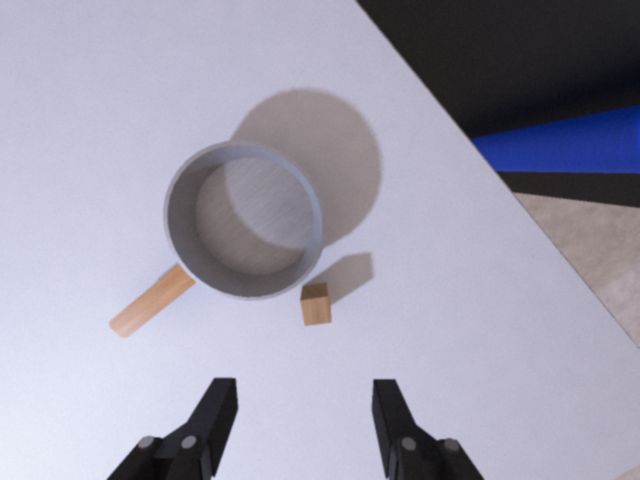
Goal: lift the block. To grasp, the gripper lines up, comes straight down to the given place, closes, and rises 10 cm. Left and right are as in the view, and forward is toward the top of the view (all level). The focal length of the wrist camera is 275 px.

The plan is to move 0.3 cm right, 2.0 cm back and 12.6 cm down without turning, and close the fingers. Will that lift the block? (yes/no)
yes

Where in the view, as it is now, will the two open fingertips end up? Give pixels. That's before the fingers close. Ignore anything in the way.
(281, 305) and (349, 305)

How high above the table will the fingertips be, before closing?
2.1 cm
